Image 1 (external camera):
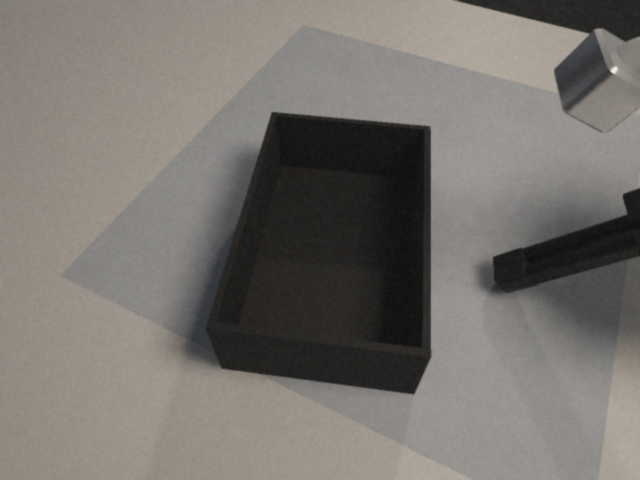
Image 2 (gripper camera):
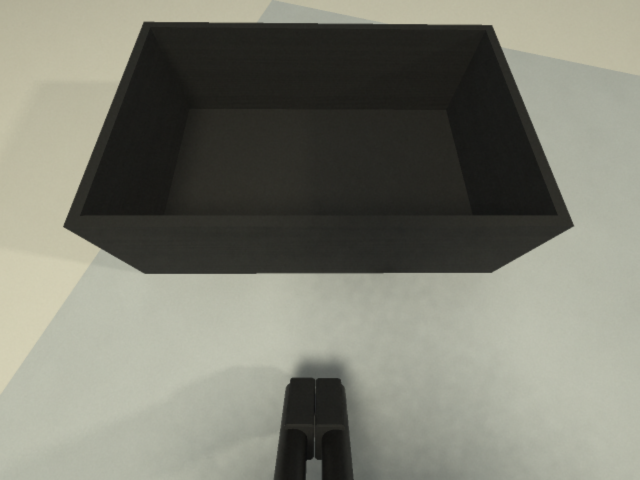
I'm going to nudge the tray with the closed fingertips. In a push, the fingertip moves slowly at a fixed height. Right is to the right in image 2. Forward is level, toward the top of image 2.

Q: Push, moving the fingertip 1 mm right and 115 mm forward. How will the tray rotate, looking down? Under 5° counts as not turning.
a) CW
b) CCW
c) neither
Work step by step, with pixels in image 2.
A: The push goes from [315, 393] to [318, 153].
In image 2, it goes mostly up.
The center of mass is at [319, 158]. Projected to the push's height, it's at [319, 171].
The push's line passes through the center of mass.
Pushing up, through the center of mass, slides it with almost no turn.
Answer: c

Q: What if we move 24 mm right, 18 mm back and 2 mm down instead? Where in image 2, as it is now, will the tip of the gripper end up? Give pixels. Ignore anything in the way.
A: [383, 449]

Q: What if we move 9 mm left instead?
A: [290, 393]

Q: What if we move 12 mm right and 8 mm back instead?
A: [346, 418]
